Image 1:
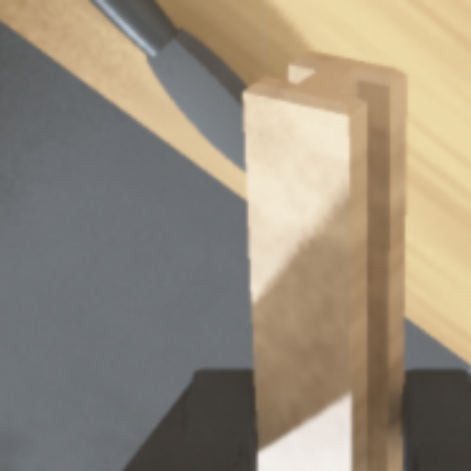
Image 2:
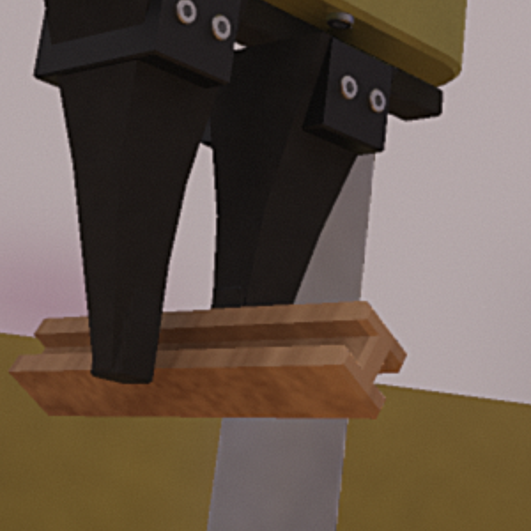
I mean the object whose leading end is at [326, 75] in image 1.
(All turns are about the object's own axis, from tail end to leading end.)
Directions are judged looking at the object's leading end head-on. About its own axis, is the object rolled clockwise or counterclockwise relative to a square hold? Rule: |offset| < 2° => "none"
clockwise

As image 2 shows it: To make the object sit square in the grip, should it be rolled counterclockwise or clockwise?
counterclockwise

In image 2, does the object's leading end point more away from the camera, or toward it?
toward

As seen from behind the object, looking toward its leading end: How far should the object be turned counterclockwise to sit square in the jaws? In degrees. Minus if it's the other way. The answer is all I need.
-29
